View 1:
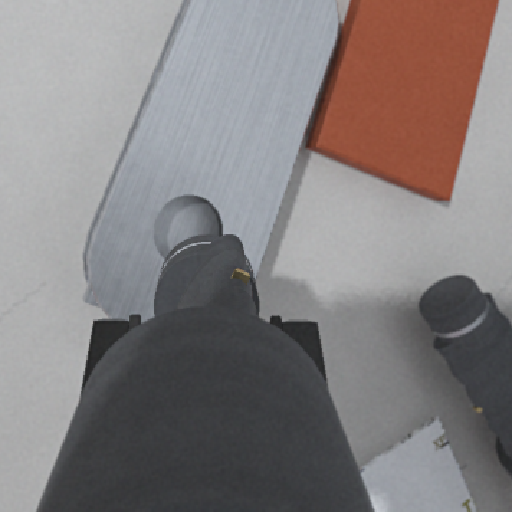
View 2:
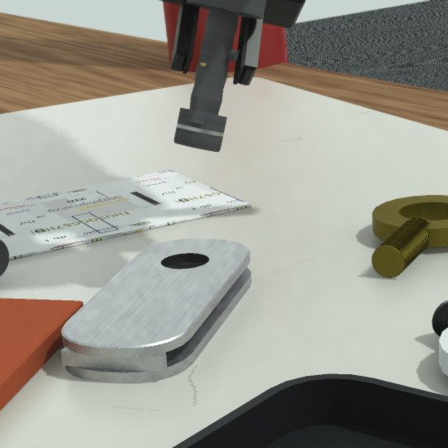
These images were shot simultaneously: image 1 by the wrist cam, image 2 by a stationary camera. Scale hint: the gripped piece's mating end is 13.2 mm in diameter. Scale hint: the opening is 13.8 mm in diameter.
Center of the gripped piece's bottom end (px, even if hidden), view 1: (206, 280)
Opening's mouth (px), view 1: (188, 231)
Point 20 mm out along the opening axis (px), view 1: (221, 241)
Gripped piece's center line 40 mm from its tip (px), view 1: (206, 455)
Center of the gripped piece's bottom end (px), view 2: (196, 147)
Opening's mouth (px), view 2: (185, 260)
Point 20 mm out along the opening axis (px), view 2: (179, 192)
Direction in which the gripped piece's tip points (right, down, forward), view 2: [-0.20, 0.97, 0.16]
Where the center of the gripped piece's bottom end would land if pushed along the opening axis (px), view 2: (204, 254)
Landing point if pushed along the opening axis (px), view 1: (158, 254)

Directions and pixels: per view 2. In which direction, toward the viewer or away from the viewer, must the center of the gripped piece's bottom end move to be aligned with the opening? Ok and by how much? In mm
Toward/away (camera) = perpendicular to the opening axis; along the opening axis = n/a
Toward, 4.3 mm

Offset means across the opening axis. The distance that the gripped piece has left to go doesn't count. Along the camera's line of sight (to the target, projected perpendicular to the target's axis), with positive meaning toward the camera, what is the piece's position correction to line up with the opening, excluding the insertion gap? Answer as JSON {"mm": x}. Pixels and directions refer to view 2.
{"mm": 4.3}

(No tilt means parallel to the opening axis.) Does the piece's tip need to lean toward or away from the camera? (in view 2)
It needs to lean away from the camera.

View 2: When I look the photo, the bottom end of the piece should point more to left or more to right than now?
right

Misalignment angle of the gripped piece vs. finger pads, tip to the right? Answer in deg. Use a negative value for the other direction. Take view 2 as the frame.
0.0
